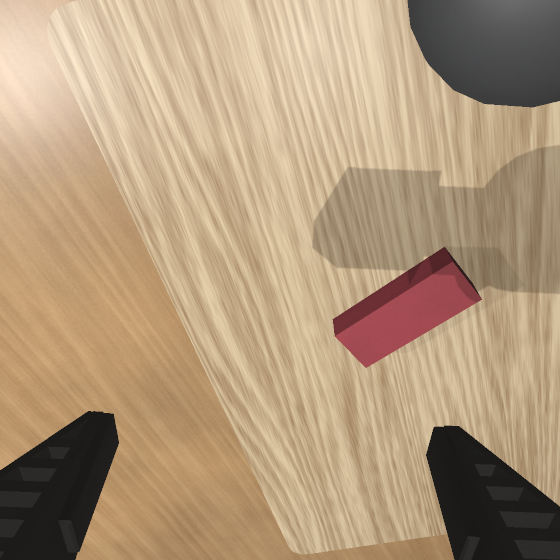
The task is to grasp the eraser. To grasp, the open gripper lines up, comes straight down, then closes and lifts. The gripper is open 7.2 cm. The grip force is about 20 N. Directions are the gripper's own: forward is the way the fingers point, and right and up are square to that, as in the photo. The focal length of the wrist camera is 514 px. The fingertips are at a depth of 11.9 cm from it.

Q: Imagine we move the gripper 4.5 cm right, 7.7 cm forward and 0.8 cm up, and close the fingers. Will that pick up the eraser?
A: No.

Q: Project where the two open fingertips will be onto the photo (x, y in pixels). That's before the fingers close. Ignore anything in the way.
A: (306, 248) and (512, 256)

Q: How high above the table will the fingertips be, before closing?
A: 1.0 cm
